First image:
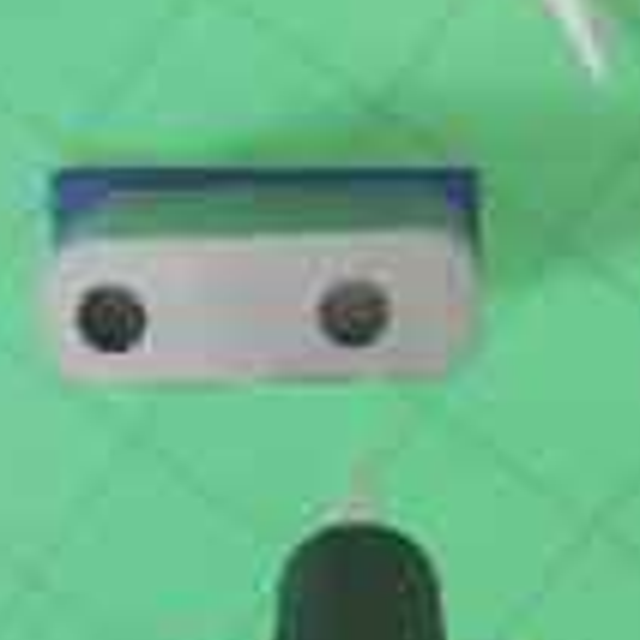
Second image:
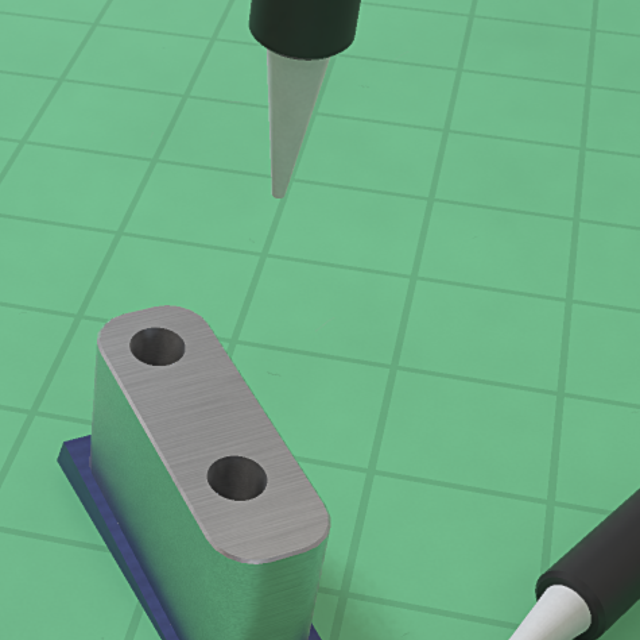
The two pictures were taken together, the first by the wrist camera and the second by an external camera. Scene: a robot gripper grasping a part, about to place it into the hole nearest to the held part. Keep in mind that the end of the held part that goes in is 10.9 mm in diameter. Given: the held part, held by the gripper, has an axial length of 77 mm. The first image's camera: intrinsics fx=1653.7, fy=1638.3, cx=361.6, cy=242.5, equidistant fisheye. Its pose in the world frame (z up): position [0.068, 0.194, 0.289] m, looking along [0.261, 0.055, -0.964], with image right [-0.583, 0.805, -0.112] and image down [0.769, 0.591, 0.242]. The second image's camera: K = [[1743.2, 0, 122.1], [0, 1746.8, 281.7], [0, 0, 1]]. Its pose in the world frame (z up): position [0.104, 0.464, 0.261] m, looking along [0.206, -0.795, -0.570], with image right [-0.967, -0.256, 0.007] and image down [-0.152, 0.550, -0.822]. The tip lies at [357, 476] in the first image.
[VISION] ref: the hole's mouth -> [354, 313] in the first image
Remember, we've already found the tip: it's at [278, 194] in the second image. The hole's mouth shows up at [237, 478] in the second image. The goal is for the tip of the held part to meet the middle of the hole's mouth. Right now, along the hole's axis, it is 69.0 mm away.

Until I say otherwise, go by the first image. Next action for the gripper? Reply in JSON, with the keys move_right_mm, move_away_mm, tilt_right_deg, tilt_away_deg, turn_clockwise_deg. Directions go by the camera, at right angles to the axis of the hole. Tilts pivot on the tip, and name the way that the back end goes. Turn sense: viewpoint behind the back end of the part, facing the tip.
{"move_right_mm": -0.1, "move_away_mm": 0.1, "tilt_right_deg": 0, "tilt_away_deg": 0, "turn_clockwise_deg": 0}
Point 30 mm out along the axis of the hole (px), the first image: [354, 373]
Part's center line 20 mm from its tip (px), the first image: [358, 545]
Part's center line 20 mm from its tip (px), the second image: [292, 94]
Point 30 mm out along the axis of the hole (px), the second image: [253, 364]
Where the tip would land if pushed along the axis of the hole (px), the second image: [237, 478]
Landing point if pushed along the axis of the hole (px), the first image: [354, 313]
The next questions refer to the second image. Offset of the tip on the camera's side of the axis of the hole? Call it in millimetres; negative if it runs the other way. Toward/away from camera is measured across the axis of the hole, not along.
0
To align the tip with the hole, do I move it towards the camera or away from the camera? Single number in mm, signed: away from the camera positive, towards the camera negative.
0
